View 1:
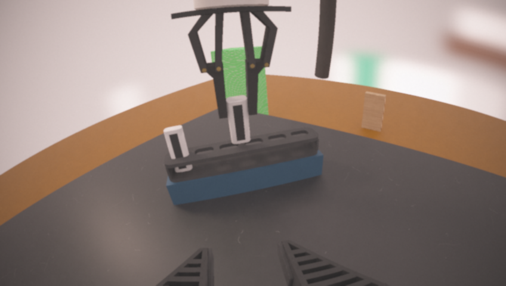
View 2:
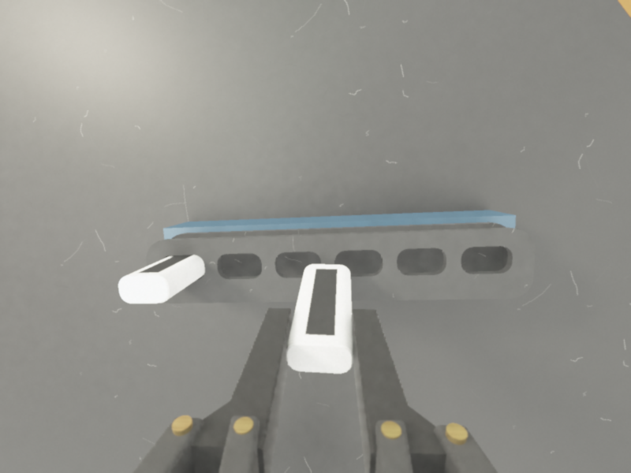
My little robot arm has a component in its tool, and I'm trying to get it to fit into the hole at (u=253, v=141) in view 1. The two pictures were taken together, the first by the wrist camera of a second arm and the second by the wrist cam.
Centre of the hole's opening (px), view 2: (358, 263)
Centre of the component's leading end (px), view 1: (240, 140)

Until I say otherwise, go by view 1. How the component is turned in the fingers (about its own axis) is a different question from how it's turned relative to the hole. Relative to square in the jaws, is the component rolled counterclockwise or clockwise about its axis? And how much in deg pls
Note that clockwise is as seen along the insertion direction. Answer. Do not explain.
0°
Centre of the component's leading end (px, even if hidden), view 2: (327, 275)

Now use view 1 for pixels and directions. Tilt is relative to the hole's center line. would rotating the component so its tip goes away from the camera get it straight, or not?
no

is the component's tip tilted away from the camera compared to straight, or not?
yes
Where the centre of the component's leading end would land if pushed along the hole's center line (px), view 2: (327, 271)
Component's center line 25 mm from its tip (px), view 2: (324, 301)

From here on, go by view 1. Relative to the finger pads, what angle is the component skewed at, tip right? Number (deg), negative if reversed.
+3

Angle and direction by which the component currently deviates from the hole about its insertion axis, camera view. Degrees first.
3° clockwise
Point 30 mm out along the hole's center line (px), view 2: (361, 279)
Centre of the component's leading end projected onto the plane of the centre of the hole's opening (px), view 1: (241, 145)
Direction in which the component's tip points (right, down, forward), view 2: [0.09, -0.37, 0.92]
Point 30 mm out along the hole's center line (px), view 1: (251, 121)
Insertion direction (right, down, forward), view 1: [0.09, 0.88, 0.47]

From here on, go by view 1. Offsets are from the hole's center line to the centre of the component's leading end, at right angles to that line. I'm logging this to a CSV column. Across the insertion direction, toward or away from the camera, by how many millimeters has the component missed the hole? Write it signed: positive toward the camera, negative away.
7

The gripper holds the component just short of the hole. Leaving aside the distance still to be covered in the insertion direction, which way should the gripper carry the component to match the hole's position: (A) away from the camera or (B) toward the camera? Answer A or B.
A

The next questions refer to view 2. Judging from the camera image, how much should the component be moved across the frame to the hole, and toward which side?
17 mm toward the right

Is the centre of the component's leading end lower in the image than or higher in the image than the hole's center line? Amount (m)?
0.005 m lower

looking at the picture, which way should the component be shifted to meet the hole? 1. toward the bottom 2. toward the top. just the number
2
